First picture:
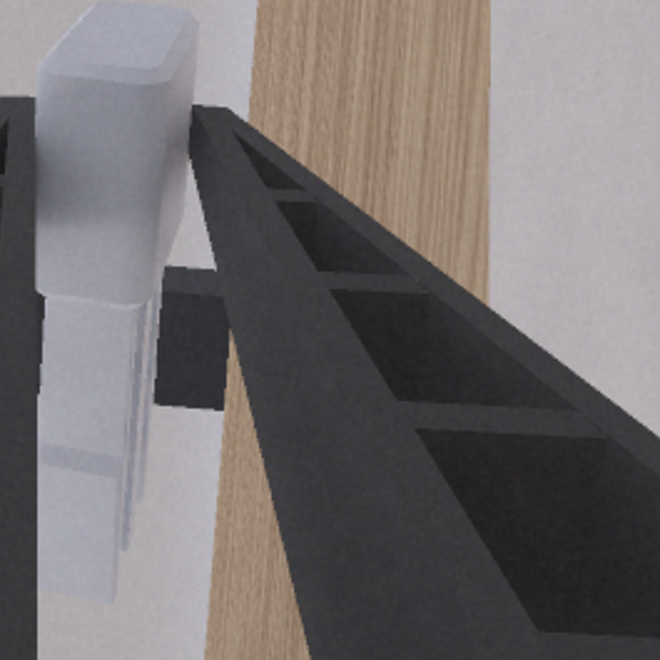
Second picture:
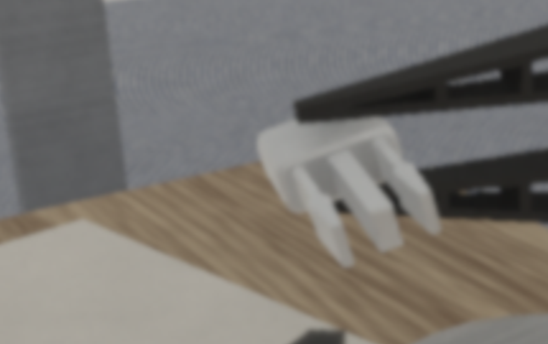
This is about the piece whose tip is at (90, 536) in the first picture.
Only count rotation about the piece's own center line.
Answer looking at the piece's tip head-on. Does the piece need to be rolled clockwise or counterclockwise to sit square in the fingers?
Clockwise
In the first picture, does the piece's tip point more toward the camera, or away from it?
Away
